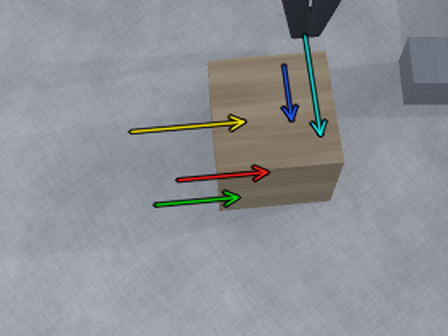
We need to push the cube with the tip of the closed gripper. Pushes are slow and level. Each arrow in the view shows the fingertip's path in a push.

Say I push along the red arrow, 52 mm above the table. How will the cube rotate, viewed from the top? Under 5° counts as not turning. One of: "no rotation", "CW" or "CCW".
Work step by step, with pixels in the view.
The push goes from (177, 180) to (266, 172).
In the view, it goes mostly right.
The center of mass is at (270, 133). Projected to the push's height, it's at (272, 118).
The push's line passes below the center of mass.
Pushing right, below the center of mass, turns it counterclockwise.
Answer: CCW
